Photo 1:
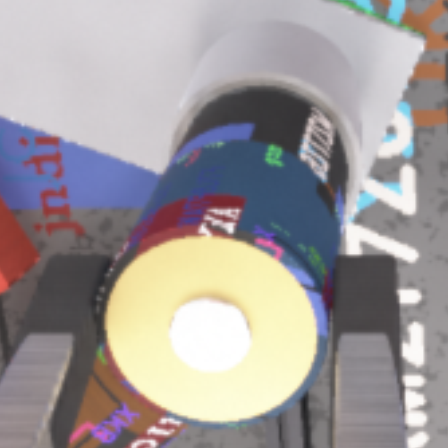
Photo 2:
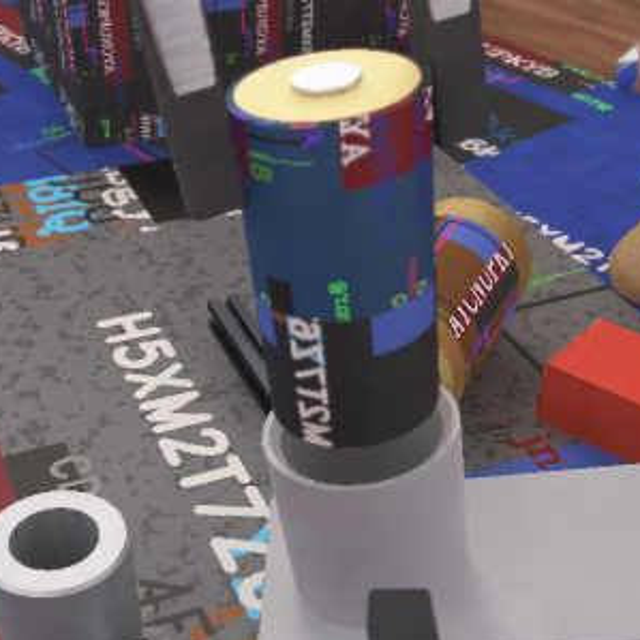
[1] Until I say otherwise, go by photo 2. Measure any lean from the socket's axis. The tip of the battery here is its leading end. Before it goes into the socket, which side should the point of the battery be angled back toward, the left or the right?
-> It should be angled back toward the right.
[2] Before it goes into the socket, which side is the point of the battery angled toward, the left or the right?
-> It's angled toward the left.
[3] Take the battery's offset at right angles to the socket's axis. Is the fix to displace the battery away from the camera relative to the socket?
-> Yes
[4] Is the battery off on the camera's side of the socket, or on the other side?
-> the camera's side
